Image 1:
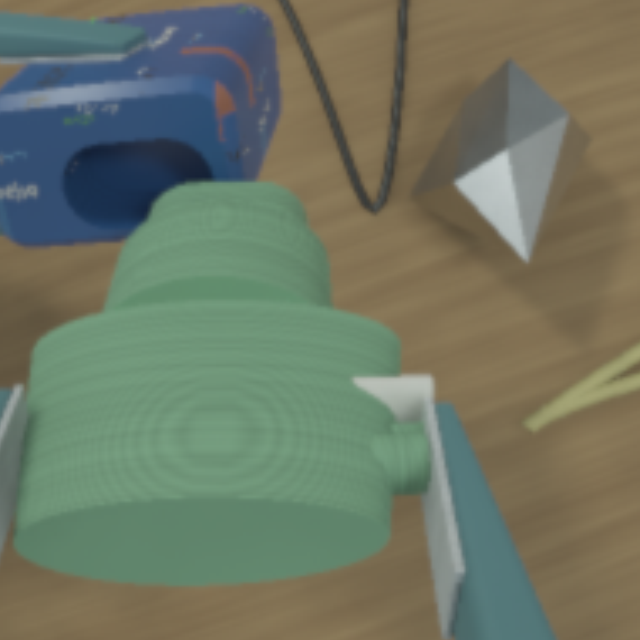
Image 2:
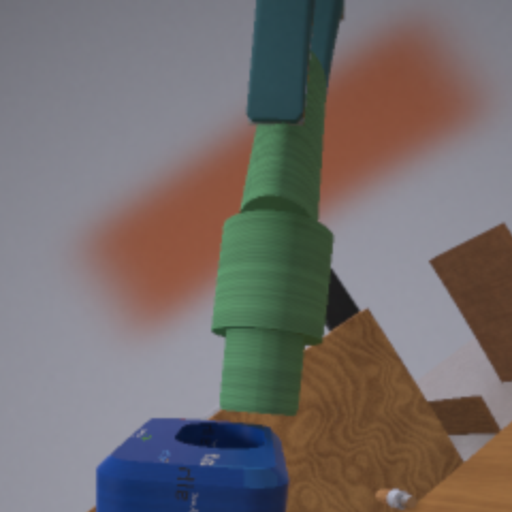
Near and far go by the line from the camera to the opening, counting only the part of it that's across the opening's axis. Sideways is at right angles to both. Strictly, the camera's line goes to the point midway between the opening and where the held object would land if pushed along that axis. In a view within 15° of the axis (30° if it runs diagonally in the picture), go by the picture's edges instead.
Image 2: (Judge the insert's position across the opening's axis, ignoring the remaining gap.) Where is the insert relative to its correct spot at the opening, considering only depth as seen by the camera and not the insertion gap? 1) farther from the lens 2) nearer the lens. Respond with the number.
1

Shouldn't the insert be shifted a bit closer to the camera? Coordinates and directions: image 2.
Yes

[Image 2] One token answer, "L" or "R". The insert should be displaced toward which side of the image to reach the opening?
L

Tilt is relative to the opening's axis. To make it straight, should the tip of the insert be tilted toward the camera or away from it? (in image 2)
The tip should be tilted 6° away from the camera.

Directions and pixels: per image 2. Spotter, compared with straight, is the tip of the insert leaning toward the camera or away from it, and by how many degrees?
Toward the camera, 6°
